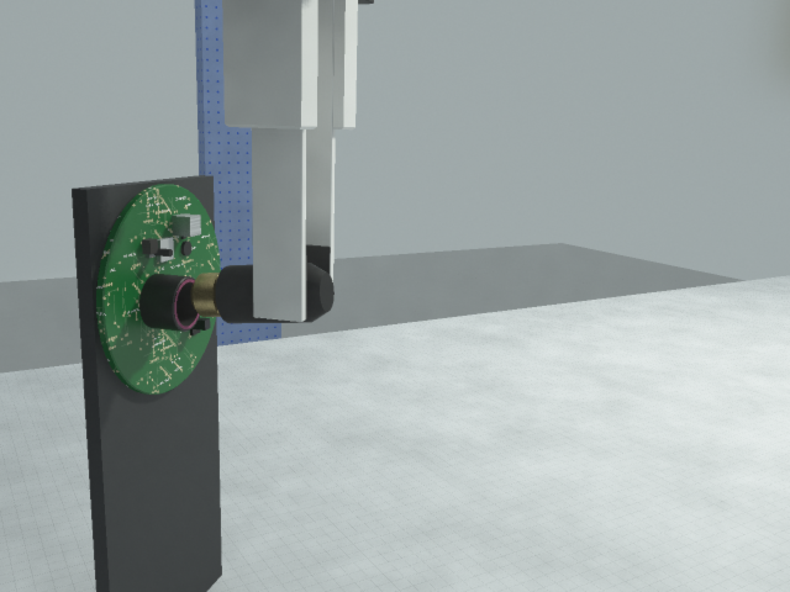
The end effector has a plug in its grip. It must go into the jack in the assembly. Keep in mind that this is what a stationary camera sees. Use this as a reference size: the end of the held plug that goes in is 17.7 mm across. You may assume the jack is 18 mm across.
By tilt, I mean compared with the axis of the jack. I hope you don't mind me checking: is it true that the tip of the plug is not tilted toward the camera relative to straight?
Yes
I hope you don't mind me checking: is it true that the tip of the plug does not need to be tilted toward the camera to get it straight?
No
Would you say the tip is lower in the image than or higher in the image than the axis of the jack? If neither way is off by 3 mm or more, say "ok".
Higher
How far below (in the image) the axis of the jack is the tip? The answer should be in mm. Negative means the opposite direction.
-4.0
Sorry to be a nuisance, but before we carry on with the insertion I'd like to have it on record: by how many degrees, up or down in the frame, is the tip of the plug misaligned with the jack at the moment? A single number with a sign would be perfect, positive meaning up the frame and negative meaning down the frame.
-6°
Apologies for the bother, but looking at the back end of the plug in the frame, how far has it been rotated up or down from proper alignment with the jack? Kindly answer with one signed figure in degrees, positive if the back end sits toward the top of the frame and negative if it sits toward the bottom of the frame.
+6°
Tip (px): (198, 295)
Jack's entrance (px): (188, 304)
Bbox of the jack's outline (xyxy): [176, 281, 199, 326]
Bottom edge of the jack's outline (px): (185, 326)
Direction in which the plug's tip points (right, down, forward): [-0.96, 0.02, 0.28]
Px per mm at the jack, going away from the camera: 1.3
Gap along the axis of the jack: 4.3 mm
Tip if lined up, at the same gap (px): (197, 305)
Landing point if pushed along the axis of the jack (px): (189, 294)
